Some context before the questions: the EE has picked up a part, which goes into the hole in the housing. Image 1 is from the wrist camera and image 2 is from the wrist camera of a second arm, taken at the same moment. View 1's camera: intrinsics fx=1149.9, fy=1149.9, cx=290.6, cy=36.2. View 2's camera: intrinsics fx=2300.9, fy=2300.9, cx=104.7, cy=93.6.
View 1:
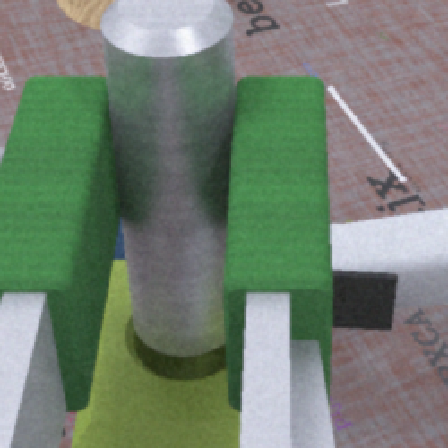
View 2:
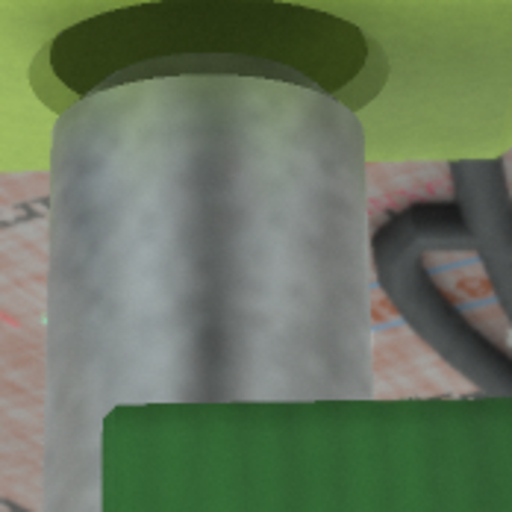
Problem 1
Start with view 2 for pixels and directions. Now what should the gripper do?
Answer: It's lined up and straight, so guide it straight in.
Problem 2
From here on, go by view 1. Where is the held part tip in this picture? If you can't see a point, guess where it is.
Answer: (188, 323)
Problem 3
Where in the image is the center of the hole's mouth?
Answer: (188, 329)
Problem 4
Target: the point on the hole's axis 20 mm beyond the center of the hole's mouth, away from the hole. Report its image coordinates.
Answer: (180, 221)
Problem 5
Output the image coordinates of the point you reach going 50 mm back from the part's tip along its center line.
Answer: (166, 8)
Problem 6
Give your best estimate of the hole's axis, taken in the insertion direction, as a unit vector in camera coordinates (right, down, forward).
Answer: [0.00, 0.82, 0.58]
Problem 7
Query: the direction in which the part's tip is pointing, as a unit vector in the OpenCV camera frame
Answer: [0.00, 0.83, 0.56]
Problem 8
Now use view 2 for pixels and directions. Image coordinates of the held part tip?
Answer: (206, 99)
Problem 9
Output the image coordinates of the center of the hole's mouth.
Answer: (208, 76)
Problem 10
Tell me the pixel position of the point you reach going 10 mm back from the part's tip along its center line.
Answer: (208, 304)
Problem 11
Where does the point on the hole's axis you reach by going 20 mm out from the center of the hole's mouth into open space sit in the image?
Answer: (217, 498)
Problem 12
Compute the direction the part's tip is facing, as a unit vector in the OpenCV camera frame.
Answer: [0.01, -0.91, 0.41]
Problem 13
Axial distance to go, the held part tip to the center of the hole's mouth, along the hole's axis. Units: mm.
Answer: 1.2 mm
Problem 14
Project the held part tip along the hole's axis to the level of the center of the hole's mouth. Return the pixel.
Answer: (206, 76)
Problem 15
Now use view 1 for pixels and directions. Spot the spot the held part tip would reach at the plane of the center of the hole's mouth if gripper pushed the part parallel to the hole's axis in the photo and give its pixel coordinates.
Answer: (188, 329)
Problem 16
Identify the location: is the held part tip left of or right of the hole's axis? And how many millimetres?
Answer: 0.0 mm
